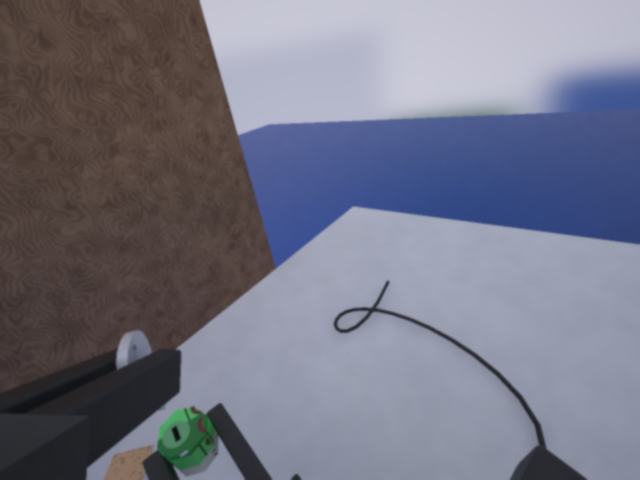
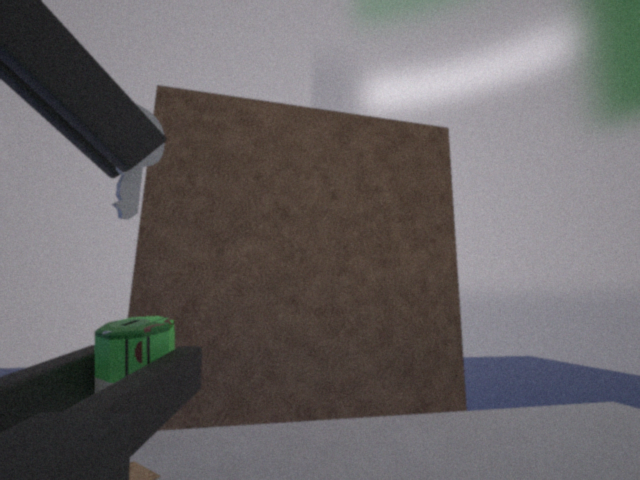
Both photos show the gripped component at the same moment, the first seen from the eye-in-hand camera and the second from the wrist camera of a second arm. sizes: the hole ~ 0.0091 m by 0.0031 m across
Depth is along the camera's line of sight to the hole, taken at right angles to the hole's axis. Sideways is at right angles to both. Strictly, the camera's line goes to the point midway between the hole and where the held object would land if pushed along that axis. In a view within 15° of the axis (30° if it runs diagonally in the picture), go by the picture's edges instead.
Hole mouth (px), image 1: [176, 433]
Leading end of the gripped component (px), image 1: [162, 407]
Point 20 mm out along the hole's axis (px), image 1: [164, 418]
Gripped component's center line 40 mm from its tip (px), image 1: [130, 352]
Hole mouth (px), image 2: [130, 322]
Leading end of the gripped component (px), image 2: [123, 218]
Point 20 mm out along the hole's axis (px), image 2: [130, 275]
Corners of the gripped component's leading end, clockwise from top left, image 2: [118, 218], [122, 218], [129, 219], [125, 219]
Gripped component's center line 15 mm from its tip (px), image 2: [128, 181]
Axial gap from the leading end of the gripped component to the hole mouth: 43 mm
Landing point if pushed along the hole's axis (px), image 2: [124, 329]
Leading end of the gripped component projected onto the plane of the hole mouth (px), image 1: [189, 442]
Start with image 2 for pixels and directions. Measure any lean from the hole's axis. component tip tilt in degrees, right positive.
-6
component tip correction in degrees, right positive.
6
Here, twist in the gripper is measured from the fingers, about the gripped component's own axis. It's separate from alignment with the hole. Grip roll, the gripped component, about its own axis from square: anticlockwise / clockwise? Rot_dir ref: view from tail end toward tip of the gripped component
Anticlockwise
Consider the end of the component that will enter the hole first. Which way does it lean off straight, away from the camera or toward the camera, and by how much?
Toward the camera, 3°
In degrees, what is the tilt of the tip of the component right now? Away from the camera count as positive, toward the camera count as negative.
-3°
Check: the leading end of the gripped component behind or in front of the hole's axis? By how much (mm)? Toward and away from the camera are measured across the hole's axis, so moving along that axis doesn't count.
In front, 10 mm
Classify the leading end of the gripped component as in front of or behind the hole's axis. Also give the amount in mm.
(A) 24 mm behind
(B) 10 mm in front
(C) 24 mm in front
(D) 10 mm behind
B
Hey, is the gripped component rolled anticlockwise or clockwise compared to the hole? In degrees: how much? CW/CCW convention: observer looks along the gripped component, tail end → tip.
Clockwise, 21°
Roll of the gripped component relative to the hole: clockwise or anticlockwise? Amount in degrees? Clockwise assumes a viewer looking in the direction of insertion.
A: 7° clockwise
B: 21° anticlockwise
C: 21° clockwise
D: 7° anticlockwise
C
